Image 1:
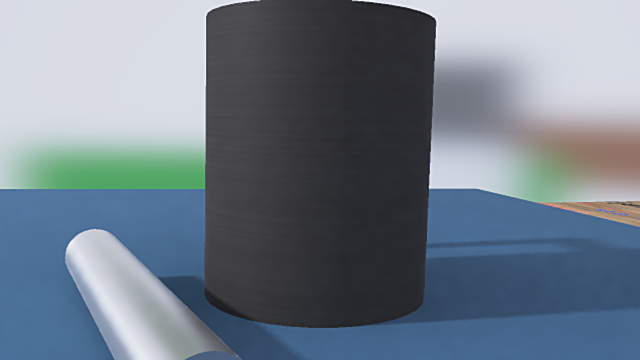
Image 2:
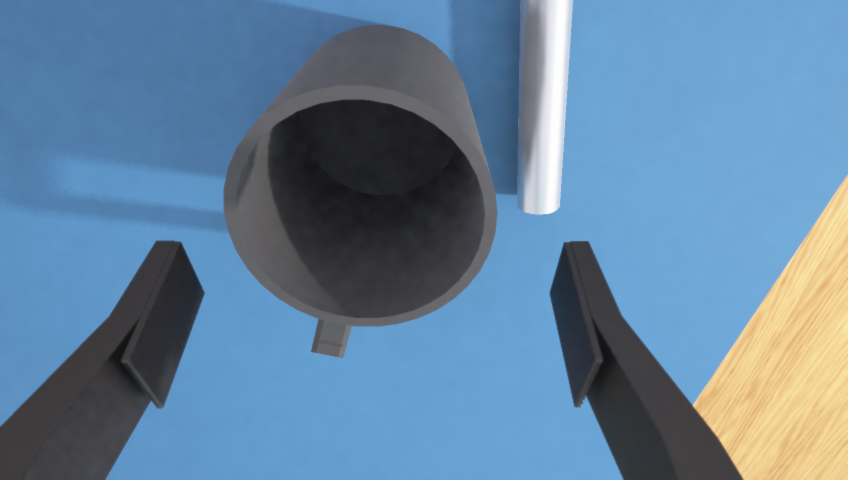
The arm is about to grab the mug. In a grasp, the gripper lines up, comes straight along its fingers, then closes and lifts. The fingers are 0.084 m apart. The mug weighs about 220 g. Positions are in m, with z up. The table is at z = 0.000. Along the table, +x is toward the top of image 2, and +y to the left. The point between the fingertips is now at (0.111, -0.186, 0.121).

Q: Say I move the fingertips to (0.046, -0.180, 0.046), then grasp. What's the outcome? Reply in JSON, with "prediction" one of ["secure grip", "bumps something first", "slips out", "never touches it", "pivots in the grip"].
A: {"prediction": "secure grip"}

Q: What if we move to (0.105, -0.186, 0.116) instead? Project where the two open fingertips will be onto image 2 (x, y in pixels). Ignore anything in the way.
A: (208, 275) and (547, 276)

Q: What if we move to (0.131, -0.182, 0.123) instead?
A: (149, 195) and (548, 195)

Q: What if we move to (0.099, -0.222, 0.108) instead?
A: (358, 277) and (671, 277)

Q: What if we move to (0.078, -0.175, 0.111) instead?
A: (195, 347) and (494, 347)
